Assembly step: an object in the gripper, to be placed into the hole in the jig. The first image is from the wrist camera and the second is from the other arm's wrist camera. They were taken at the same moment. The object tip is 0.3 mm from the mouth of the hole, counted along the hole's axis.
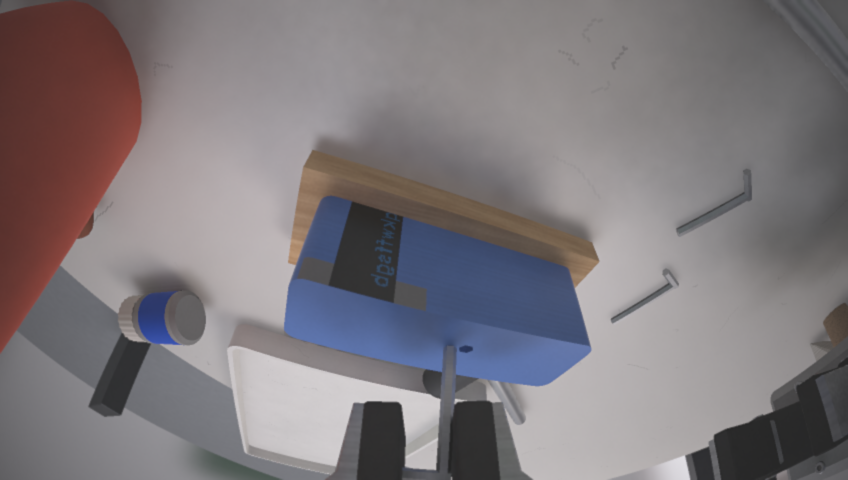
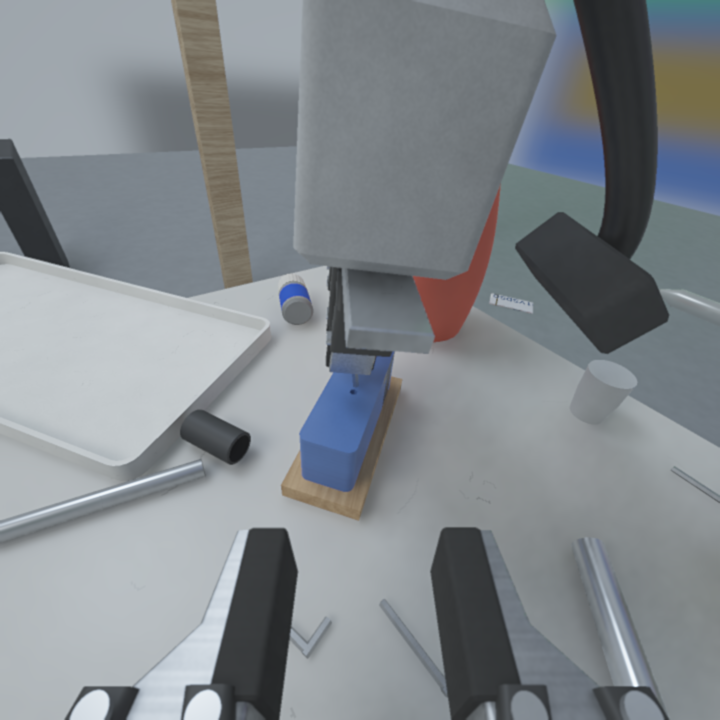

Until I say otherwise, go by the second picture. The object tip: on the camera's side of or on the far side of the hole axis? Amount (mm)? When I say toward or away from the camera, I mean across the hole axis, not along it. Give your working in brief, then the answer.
The second picture: tip at (356, 385), hole at (353, 392)
The first picture: tip at (450, 347), hole at (465, 349)
Let g be the gap along the axis, d the offset away from the second picture's camera, and s the offset to the right in the second picture
s ≈ 0.9 mm
In the second picture it looks 3.0 mm out along the axis: 0.72 g + 0.69 d = 3.0
In the first picture it looks -3.7 mm across the axis (right is positive): -0.98 d + 0.21 s = -3.7
Solving: g = 0.4 mm, d = 4.0 mm
Final answer: 4.0 mm to the far side

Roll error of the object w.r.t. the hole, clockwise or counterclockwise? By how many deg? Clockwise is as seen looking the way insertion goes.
Hard to tell from this view: probably between 9° counterclockwise and 42° counterclockwise. A closer look or another angle would help.

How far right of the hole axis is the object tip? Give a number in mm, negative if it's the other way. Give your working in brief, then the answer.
Tip at (356, 385), hole at (353, 392)
Gap along the axis ≈ 0.3 mm
Pushed straight in, it lands at (355, 386)
Its miss has a component of 1.9 px right
Scale that way ≈ 2.17 px/mm
Offset = 1.9 / 2.17 = 0.9 mm
Final answer: 0.9

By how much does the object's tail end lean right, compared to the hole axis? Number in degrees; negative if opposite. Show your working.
Tip at (356, 385)
10 mm back along its center line: (354, 368)
If it were straight, that would be at (357, 369)
The difference has a component of 2.8 px left
At about 2.23 px/mm, that's 2.8 / 2.23 = 1.3 mm
Its tail end leans asin(1.3 / 10) = 7° that way, so its tip points right
Final answer: -7
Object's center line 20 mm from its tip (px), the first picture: (445, 430)
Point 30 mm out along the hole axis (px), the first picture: (469, 472)
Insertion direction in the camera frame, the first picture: [0.03, -0.68, 0.73]
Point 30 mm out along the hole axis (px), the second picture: (357, 338)
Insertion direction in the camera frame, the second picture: [-0.07, 0.78, 0.63]
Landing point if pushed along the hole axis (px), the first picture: (450, 346)

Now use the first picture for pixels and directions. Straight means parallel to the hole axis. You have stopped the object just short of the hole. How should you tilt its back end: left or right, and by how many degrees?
Right, 3°

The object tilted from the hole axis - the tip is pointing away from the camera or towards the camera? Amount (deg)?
7° towards

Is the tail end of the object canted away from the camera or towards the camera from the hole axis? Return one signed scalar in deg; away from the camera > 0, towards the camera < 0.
7
